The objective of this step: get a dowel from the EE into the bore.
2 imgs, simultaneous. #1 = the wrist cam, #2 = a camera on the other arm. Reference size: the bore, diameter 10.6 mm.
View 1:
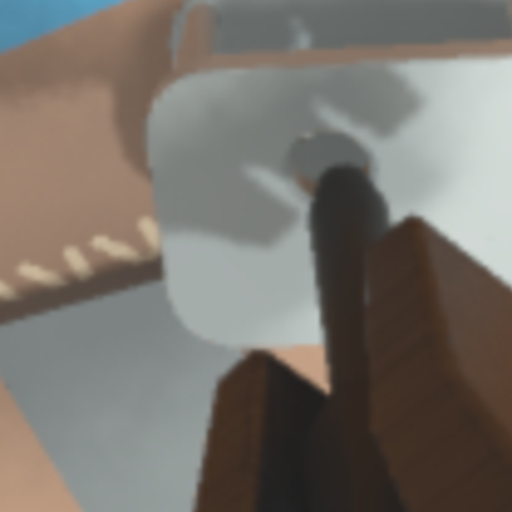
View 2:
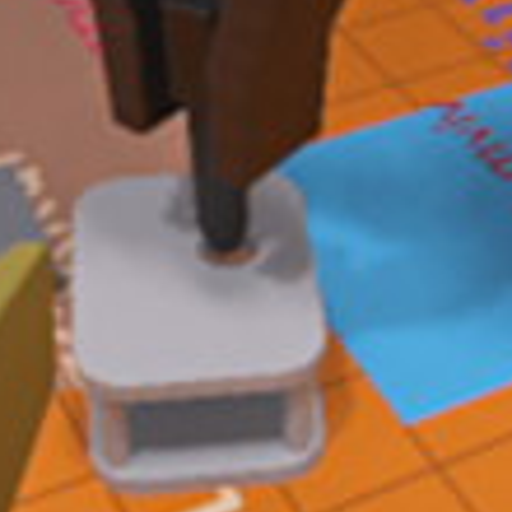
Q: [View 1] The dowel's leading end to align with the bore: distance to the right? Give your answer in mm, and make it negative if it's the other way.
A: -1.7
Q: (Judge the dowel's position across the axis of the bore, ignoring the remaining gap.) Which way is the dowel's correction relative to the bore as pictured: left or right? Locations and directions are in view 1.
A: Left
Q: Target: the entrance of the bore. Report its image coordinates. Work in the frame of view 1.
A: [329, 170]
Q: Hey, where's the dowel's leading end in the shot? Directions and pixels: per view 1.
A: [343, 186]
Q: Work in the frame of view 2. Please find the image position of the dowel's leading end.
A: [224, 241]
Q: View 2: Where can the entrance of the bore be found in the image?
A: [228, 246]
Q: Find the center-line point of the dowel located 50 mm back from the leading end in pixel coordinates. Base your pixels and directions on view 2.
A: [208, 25]
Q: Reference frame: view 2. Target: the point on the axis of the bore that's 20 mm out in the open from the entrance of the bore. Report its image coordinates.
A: [224, 161]
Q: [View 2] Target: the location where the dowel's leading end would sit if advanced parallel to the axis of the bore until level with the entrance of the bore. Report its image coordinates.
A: [225, 252]
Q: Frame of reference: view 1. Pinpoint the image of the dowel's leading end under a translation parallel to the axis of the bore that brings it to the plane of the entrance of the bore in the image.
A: [343, 174]
